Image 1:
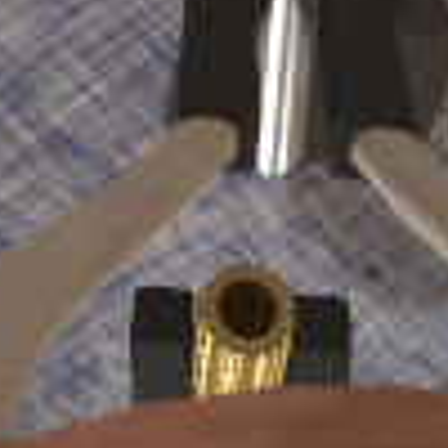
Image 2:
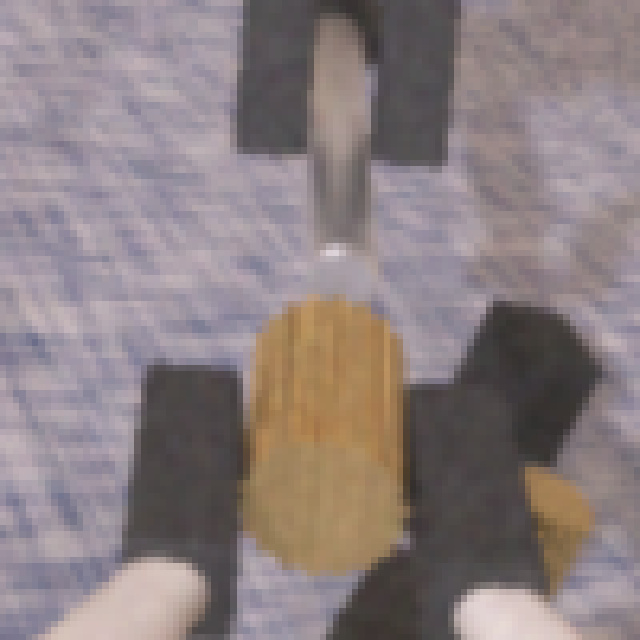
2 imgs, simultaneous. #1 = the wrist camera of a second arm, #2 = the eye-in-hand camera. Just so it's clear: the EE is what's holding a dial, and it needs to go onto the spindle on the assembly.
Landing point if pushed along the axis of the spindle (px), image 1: [257, 192]
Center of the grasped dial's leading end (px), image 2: [329, 358]
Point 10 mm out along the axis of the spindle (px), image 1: [267, 200]
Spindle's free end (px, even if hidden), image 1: [271, 151]
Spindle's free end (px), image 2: [341, 283]
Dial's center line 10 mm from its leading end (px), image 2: [325, 432]
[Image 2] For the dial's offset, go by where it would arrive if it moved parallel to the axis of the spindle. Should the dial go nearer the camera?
No
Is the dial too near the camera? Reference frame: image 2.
Yes
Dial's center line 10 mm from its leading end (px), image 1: [241, 347]
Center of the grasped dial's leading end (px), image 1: [247, 308]
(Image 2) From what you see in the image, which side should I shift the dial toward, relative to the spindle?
The right
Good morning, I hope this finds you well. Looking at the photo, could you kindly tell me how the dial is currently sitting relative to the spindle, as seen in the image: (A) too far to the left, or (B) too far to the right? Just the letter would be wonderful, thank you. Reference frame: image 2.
A
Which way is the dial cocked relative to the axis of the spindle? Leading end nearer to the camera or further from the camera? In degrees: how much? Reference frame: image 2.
4° nearer
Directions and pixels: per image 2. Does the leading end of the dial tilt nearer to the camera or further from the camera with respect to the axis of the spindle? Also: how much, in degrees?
4° nearer
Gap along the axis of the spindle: 24.2 mm
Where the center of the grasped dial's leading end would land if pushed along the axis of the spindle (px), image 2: [326, 226]
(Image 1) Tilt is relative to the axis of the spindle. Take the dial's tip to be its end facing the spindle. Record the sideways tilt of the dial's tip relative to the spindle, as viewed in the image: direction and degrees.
Right, 3°
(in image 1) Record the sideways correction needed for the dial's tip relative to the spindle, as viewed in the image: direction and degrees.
Left, 3°
